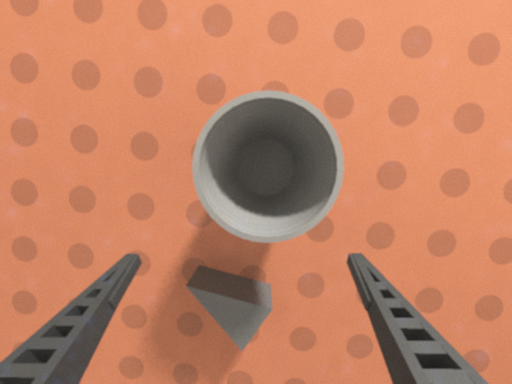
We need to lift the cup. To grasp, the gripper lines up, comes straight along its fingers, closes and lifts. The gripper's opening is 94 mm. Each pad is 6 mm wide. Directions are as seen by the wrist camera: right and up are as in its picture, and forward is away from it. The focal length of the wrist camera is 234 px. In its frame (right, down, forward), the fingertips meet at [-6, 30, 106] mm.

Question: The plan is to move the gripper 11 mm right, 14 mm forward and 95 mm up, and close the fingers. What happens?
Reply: The fingers miss it, and close on air.

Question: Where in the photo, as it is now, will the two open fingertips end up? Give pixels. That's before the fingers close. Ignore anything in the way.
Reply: [174, 69] and [357, 63]

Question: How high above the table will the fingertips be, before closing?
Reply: 89 mm

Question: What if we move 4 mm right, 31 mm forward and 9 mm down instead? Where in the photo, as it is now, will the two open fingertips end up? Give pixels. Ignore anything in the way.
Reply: [174, 257] and [333, 257]

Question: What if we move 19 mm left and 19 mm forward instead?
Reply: [122, 248] and [297, 247]

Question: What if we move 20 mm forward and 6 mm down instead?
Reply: [158, 259] and [332, 259]

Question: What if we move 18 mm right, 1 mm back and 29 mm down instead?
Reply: [179, 322] and [388, 324]
